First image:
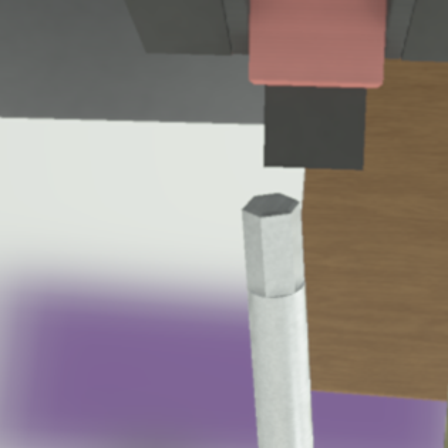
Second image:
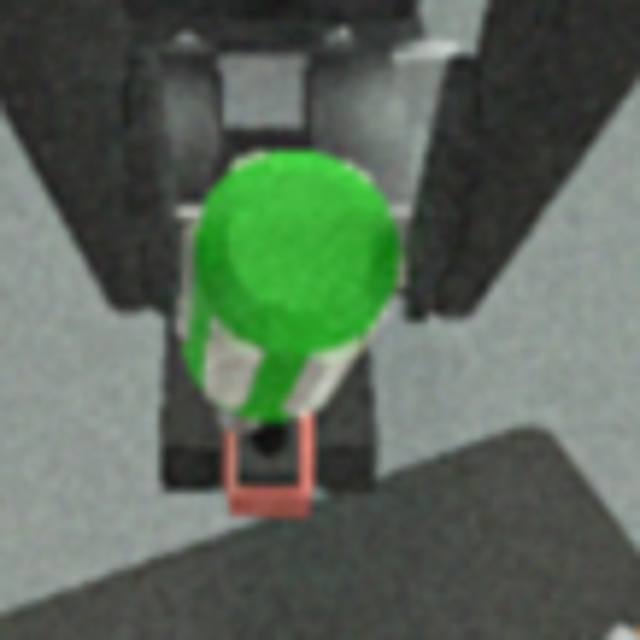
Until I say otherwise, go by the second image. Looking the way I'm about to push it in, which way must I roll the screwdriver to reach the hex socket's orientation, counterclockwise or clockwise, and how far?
Clockwise, 17°.
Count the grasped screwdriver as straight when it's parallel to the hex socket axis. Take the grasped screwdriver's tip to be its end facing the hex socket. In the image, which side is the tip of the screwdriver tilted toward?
Left
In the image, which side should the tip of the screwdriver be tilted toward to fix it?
Right
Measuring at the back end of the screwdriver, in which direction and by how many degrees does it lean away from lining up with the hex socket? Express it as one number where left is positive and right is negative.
-4°
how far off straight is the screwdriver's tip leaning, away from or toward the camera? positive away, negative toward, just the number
+8°
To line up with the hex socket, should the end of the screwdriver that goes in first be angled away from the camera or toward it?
toward
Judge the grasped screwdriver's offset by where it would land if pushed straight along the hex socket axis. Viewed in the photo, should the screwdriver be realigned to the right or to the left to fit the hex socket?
Right
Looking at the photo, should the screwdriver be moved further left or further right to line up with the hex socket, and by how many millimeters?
Further right, 5 mm
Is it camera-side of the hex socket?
No.
